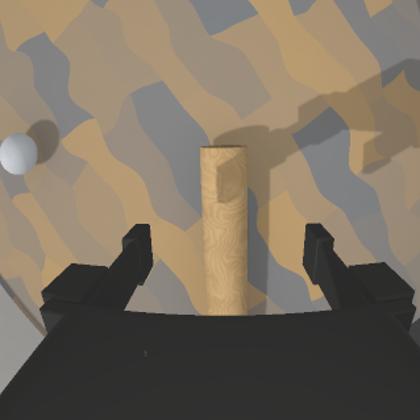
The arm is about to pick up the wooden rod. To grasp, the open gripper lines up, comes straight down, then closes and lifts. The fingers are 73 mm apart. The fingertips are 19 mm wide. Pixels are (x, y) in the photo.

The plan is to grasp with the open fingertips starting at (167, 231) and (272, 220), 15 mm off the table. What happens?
It's held firmly, and lifts cleanly.
